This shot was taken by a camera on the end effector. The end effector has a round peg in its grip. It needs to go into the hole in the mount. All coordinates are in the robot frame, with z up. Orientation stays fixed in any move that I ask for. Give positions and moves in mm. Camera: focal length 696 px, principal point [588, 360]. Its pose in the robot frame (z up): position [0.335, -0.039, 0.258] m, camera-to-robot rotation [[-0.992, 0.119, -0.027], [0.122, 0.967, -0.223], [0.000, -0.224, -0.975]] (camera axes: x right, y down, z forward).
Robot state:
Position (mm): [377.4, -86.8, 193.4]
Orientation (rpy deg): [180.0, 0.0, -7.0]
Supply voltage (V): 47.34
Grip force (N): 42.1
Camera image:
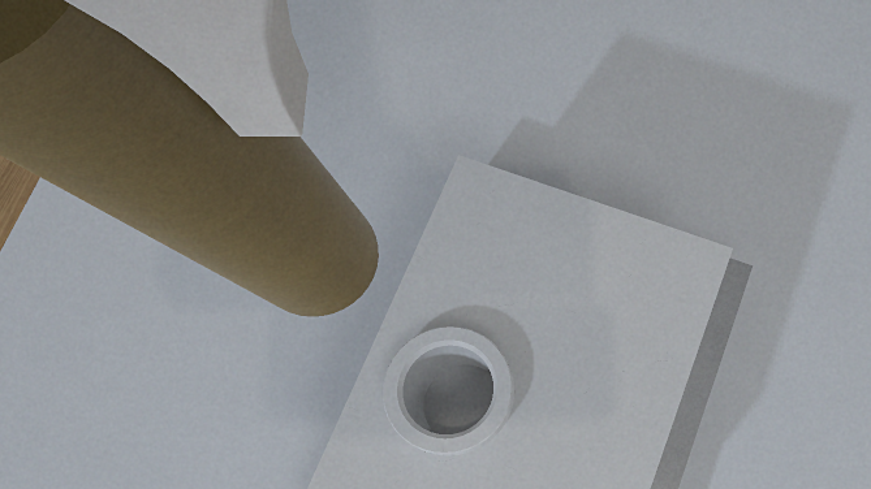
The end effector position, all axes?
[377.4, -86.8, 193.4]
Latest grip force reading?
42.1 N
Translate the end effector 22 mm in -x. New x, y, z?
[355.4, -86.8, 193.4]
